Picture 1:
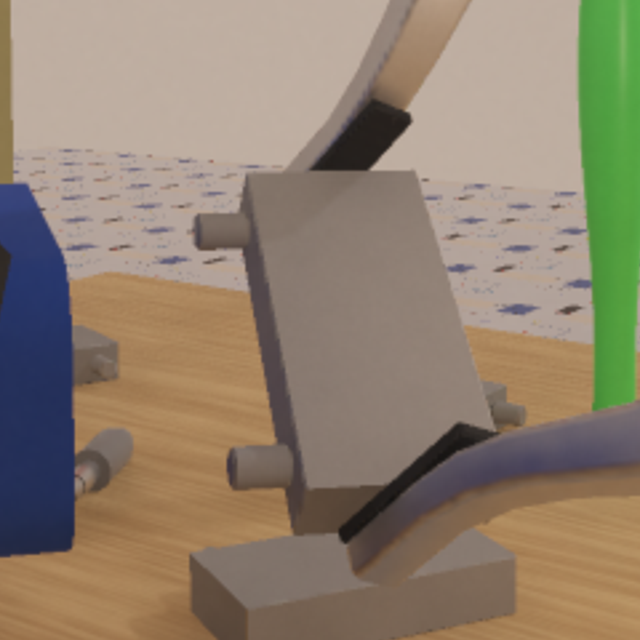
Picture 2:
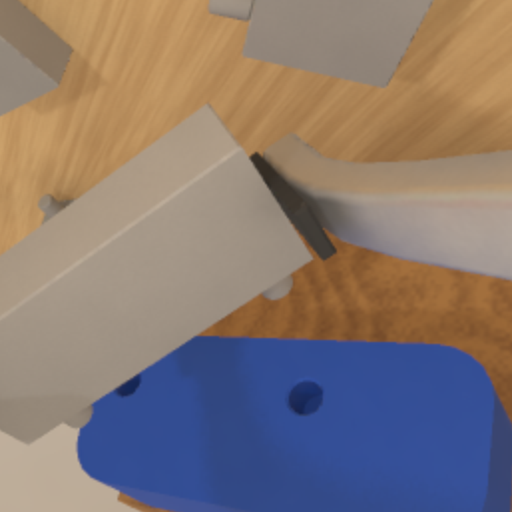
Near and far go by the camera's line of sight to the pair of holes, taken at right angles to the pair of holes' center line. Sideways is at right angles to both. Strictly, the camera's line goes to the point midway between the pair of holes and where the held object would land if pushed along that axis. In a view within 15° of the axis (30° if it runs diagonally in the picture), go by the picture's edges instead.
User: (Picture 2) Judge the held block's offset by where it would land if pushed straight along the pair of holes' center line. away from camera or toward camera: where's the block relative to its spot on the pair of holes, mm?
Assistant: toward camera, 7.8 mm
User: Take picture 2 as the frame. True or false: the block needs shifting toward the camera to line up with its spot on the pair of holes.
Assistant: False
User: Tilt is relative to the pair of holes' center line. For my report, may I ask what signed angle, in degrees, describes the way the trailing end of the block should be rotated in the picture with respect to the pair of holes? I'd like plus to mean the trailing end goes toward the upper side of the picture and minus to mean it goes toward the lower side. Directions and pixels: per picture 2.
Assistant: -2°
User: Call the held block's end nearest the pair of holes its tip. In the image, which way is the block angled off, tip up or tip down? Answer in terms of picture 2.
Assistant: Tip down
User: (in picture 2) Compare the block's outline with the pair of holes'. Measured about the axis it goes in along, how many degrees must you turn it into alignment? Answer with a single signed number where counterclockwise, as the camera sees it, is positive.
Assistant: -39 degrees
